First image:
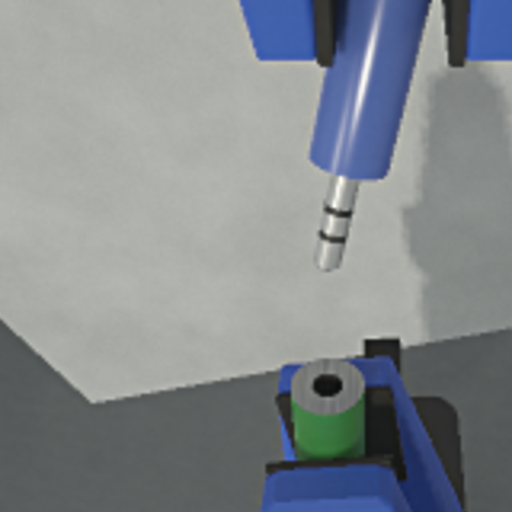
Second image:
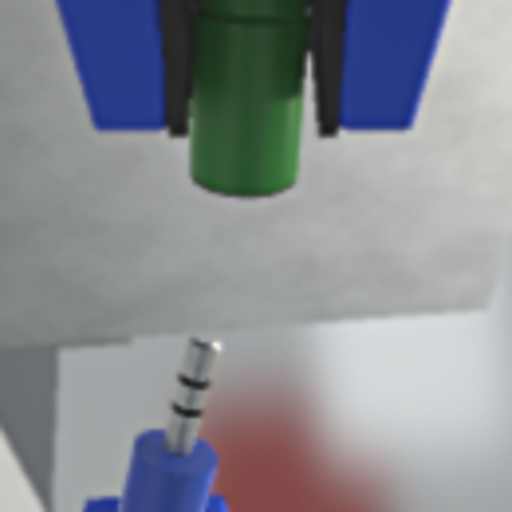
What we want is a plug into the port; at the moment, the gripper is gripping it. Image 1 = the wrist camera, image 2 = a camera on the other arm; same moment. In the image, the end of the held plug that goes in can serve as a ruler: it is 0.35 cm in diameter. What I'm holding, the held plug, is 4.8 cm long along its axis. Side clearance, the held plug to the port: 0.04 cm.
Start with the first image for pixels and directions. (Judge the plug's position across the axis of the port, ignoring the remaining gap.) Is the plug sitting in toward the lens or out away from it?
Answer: out

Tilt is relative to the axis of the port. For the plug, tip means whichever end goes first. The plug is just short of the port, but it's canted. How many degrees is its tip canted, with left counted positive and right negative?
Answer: +13°

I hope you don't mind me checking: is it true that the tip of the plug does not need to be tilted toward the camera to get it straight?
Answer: Yes
